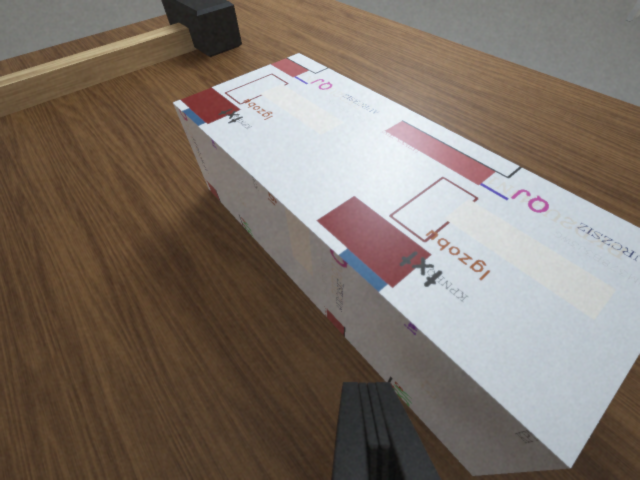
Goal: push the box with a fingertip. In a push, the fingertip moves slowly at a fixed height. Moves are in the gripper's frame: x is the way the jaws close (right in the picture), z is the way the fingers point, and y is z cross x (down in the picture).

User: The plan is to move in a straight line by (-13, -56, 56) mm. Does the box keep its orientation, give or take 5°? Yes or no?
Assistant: Yes

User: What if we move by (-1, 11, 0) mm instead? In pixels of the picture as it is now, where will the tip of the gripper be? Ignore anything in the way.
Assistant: (362, 455)

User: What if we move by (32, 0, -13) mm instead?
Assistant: (499, 455)

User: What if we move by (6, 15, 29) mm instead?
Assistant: (373, 403)
